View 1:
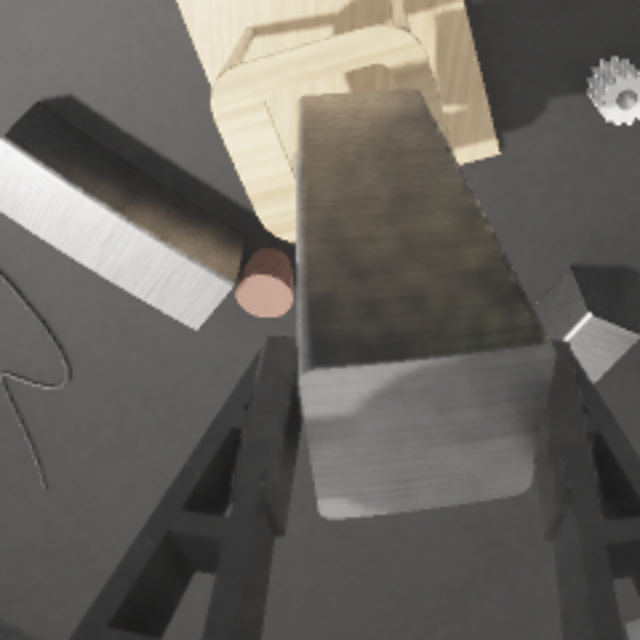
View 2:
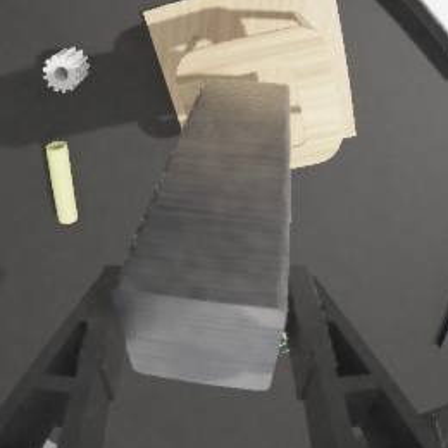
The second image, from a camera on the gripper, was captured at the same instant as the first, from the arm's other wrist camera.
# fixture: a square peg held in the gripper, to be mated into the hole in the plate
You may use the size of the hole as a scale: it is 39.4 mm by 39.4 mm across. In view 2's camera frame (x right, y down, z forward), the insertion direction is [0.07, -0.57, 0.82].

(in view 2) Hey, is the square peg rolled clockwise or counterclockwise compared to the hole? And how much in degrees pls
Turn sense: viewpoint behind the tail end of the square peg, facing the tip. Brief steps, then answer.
Across its tip, its midline runs from (203, 116) to (287, 123)
Matched to the hole, that would run from (205, 126) to (286, 113)
So it's rolled about 15° clockwise
=> 15 degrees clockwise
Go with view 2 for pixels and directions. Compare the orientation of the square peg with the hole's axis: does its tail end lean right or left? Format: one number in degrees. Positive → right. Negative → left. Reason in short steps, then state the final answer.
Tip at (245, 119)
50 mm back along its center line: (231, 188)
If it were straight, that would be at (247, 179)
The difference has a component of 16.9 px left
At about 3.07 px/mm, that's 16.9 / 3.07 = 5.5 mm
Its tail end leans asin(5.5 / 50) = 6° that way, so its tip points right
=> -6
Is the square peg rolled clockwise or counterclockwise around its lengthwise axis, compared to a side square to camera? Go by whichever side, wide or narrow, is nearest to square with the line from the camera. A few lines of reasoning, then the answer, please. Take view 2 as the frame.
Across its tip, its midline runs from (203, 116) to (287, 123)
Square to the camera, that would run from (204, 111) to (286, 128)
So it's rolled about 8° counterclockwise
=> Counterclockwise
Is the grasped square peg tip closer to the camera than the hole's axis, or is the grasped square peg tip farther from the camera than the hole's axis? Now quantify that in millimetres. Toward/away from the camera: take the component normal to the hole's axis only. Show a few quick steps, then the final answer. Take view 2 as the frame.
View 2: tip at (245, 119), hole at (257, 114)
View 1: tip at (361, 149), hole at (343, 135)
Let g be the gap along the axis, d the offset away from view 2's camera, and s the offset to the right in view 2
s ≈ -5.4 mm
In view 2 it looks 1.6 mm out along the axis: 0.38 g + 0.93 d + 0.04 s = 1.6
In view 1 it looks 3.8 mm out along the axis: 0.46 g - 0.87 d + 0.2 s = 3.8
Solving: g = 8.1 mm, d = -1.3 mm
=> 1.3 mm closer
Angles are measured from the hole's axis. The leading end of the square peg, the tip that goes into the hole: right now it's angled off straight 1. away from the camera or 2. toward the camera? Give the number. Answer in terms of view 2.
2
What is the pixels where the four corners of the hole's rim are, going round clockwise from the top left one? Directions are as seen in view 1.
(261, 95), (388, 59), (422, 172), (304, 202)
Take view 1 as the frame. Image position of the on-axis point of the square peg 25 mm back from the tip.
(370, 188)
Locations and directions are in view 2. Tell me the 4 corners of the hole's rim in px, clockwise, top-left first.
(202, 83), (292, 63), (307, 144), (225, 161)
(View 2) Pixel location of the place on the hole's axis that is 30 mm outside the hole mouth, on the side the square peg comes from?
(260, 144)
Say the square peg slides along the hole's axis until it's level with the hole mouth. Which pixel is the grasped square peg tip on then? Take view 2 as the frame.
(244, 112)
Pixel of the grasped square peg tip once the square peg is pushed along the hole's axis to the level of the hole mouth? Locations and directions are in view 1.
(361, 136)
